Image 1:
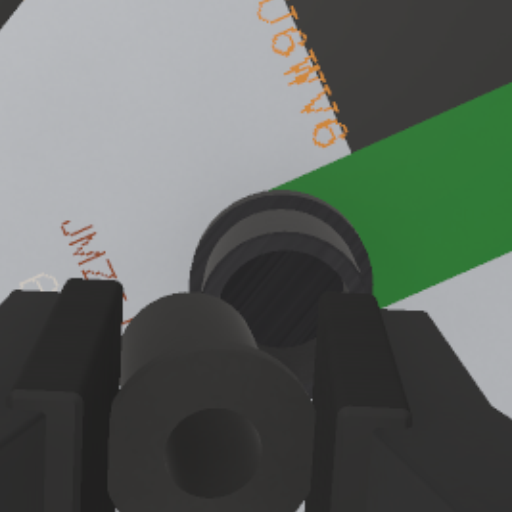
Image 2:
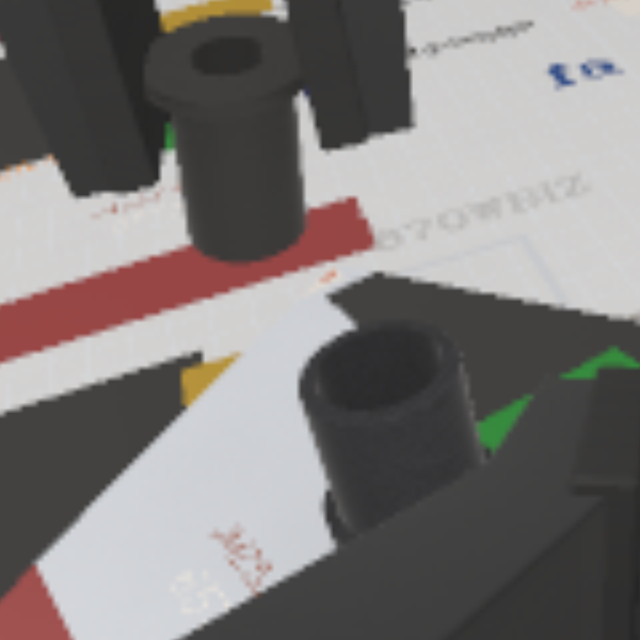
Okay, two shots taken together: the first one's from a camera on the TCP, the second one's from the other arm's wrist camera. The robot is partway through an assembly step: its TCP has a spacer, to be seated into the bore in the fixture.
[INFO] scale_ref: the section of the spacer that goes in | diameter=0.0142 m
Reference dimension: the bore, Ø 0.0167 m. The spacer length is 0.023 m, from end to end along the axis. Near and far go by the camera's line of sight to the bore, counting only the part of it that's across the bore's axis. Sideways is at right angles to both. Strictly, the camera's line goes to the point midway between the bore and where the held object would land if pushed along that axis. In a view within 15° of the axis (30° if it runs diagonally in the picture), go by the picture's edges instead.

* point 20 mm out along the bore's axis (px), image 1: x=290, y=358
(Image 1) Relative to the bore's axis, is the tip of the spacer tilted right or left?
left
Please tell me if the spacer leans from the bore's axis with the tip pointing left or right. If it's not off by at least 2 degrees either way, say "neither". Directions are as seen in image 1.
left
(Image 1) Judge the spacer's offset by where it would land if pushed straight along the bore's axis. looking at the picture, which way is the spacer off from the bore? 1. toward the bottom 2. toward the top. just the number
2
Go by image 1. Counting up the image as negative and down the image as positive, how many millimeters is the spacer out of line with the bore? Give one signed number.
-1 mm
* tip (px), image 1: x=186, y=357
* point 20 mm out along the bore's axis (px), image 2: x=341, y=232
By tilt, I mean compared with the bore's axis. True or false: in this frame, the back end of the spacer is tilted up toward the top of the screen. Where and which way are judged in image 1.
False
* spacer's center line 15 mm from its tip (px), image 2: x=234, y=115
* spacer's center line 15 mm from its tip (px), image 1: x=203, y=417
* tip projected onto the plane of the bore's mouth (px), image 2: x=295, y=382
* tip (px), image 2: x=247, y=225
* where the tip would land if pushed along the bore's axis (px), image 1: x=196, y=311
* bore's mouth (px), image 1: x=285, y=318
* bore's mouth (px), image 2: x=377, y=367
